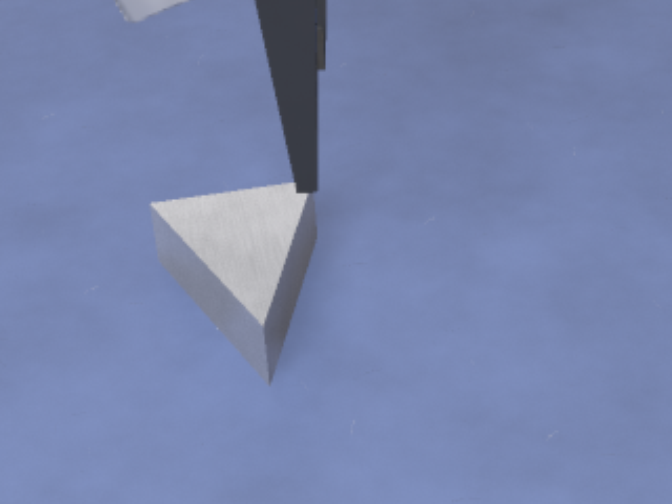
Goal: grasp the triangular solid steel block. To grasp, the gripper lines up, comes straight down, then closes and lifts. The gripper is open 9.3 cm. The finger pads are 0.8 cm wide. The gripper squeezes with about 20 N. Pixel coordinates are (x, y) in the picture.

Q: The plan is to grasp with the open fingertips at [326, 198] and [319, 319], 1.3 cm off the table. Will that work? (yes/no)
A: no
